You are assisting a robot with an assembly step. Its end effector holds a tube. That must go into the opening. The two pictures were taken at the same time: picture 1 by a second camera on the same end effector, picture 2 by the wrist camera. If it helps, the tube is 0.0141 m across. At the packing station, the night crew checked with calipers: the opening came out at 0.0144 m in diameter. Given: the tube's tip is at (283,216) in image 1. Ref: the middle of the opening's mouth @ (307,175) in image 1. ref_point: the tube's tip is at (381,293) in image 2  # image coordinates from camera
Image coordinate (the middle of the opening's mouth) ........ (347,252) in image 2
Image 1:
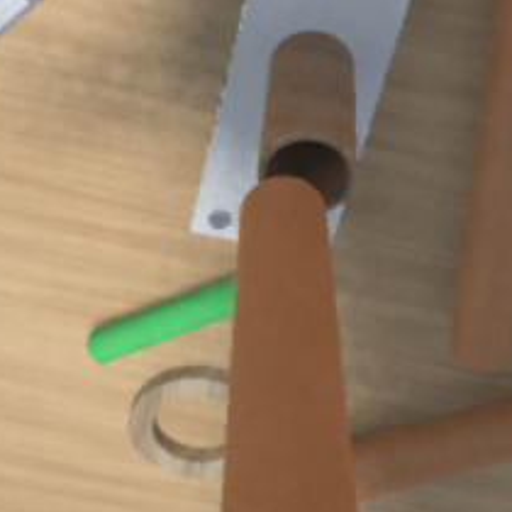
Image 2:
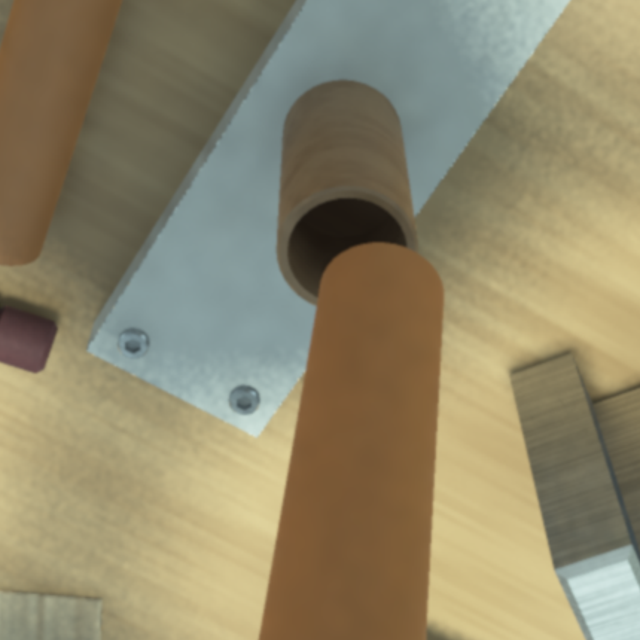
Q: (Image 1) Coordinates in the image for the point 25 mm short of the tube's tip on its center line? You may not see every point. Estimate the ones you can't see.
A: (284,301)

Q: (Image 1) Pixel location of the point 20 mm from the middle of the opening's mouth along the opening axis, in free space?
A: (303,253)

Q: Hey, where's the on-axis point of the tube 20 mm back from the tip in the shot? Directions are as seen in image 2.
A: (368,412)

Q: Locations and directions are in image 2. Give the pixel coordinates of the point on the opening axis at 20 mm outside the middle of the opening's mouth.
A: (351,337)

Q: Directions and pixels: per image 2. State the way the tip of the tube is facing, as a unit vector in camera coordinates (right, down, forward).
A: [0.12, -0.56, 0.82]

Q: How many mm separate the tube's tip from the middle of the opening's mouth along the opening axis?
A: 9.8 mm

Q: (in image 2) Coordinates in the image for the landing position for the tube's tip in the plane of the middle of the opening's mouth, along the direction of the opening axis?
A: (378,253)

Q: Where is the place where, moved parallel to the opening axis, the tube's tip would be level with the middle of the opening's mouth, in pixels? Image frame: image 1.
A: (285,180)

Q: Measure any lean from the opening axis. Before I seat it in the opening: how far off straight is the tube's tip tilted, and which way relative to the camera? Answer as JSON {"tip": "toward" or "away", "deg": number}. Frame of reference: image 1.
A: {"tip": "away", "deg": 10}

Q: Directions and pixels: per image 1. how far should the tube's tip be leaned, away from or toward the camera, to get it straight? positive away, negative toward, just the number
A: -10°

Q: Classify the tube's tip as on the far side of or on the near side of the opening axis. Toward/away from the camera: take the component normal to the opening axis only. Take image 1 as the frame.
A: far side

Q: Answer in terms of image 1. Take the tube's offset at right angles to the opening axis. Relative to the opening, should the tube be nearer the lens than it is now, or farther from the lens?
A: Nearer

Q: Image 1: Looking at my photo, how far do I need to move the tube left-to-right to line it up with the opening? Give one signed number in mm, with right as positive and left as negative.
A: +3.6 mm

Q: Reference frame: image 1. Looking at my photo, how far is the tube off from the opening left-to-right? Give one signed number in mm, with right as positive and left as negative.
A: -3.6 mm

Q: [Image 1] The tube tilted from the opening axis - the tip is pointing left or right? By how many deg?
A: left, 3°

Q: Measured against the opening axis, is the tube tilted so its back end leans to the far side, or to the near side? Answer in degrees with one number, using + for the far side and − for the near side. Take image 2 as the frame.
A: 8

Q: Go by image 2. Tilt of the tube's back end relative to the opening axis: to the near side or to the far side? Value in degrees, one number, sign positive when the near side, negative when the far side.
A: -8
